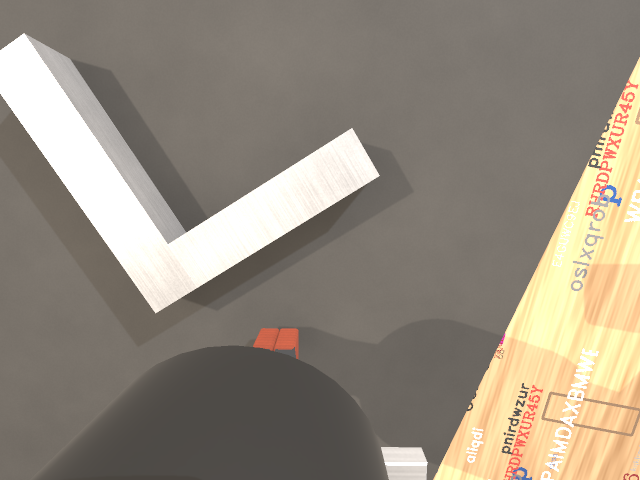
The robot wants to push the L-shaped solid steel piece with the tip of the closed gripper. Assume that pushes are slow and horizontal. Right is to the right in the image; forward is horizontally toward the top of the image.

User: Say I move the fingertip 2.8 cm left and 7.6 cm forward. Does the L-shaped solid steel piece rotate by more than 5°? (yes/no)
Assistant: yes

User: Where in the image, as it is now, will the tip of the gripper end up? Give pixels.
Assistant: (217, 193)

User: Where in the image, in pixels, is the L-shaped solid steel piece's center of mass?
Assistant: (182, 194)

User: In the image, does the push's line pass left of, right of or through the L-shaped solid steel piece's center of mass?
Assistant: Right of it
